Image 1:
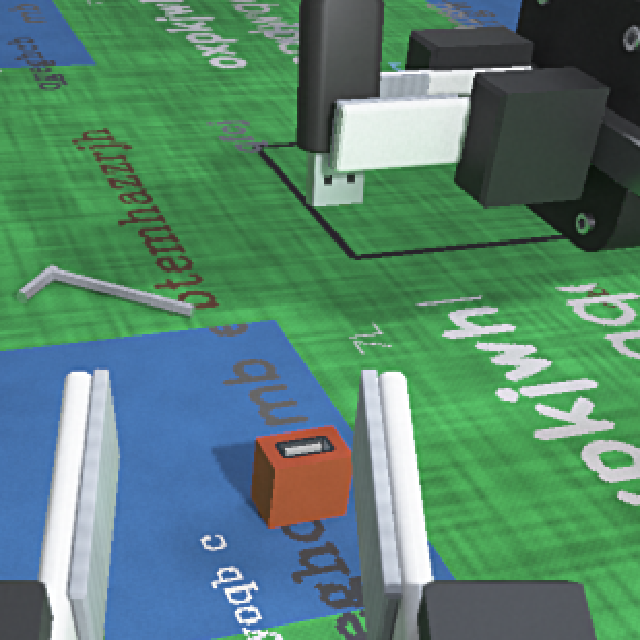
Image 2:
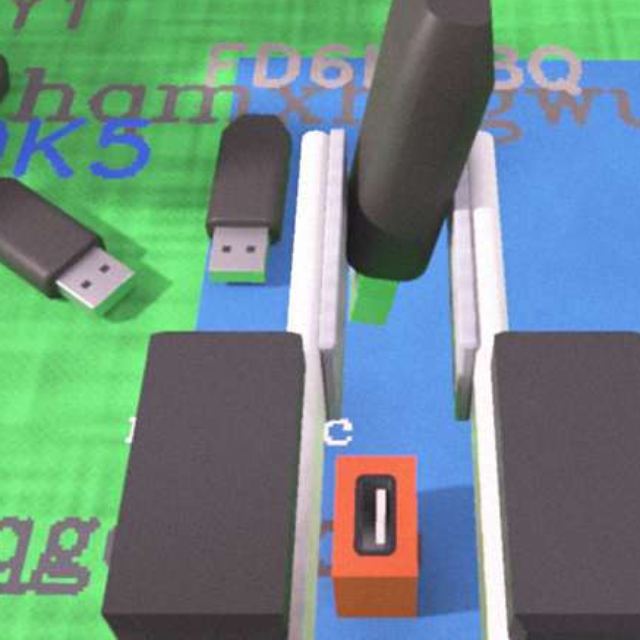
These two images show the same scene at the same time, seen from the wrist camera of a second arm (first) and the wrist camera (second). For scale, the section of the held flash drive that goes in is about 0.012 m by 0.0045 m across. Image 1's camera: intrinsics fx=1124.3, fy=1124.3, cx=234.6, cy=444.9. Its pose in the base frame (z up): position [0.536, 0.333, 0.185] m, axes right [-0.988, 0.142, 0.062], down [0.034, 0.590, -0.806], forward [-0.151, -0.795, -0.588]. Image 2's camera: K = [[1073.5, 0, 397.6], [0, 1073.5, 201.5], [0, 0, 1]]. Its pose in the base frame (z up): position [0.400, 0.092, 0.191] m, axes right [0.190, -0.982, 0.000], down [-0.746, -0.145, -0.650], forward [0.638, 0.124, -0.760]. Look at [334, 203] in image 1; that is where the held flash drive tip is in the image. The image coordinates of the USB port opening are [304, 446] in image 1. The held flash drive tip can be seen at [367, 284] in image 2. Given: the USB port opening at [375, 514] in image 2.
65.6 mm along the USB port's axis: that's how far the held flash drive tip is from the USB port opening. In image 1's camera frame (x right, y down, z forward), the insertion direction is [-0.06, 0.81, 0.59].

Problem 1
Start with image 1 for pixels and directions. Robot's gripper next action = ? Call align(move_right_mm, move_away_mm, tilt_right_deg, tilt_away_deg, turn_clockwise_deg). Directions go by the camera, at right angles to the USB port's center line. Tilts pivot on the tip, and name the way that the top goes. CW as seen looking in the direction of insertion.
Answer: align(0.1, -0.1, 5, -10, 0)
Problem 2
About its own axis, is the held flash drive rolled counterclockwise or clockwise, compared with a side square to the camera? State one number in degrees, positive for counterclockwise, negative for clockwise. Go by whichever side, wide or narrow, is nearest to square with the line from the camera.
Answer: 25
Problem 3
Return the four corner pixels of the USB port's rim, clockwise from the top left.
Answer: [278, 444], [323, 437], [331, 448], [285, 456]
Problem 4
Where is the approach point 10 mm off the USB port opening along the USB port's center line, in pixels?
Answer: [308, 414]
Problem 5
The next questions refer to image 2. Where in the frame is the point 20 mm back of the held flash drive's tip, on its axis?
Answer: [399, 178]
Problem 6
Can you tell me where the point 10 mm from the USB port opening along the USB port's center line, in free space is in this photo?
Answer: [374, 487]
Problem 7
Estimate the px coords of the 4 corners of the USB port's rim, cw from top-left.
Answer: [361, 479], [390, 479], [390, 550], [359, 550]
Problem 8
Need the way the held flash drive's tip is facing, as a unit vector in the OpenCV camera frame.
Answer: [-0.20, 0.63, 0.75]
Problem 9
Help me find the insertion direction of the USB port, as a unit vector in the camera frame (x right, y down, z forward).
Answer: [0.00, 0.65, 0.76]
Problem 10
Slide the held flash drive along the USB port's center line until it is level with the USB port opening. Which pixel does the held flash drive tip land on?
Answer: [376, 513]
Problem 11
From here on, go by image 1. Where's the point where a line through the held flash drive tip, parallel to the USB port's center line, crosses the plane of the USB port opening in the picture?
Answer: [304, 446]
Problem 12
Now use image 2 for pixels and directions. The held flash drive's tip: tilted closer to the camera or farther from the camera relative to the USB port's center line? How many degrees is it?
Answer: 1° farther
